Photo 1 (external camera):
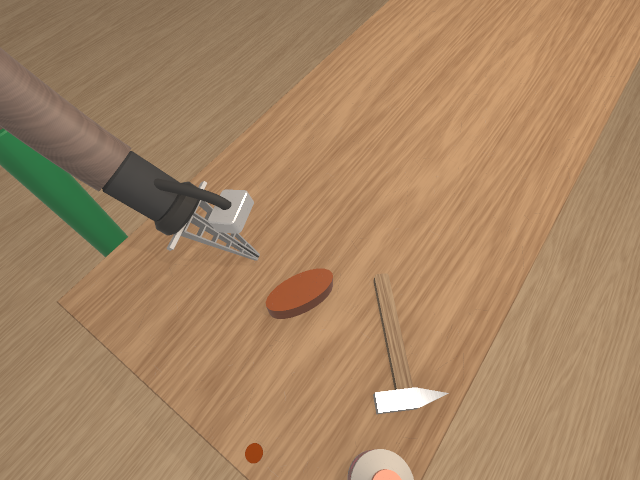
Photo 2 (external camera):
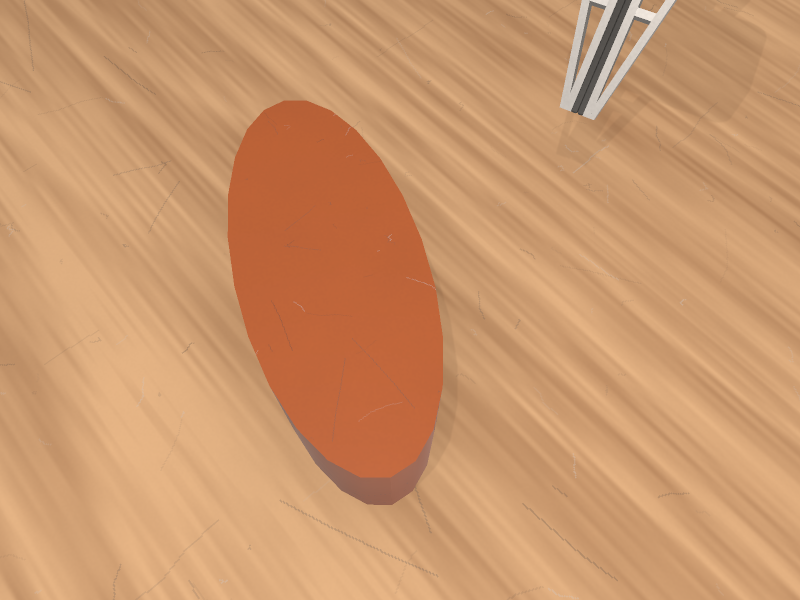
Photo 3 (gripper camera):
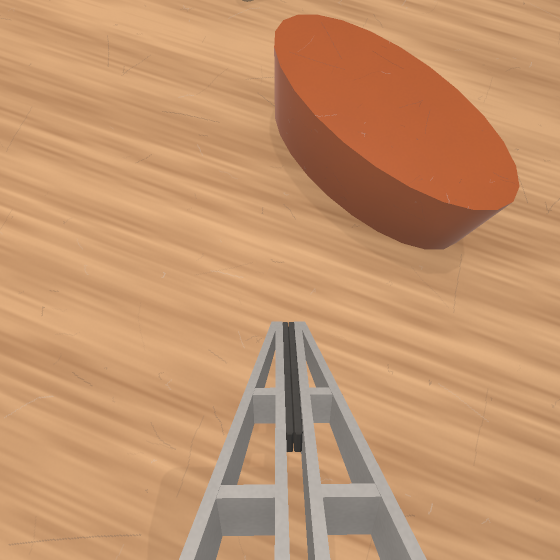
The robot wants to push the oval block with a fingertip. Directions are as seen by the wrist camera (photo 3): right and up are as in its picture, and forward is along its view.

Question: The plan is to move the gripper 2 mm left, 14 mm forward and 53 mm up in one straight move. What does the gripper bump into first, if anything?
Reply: Nothing
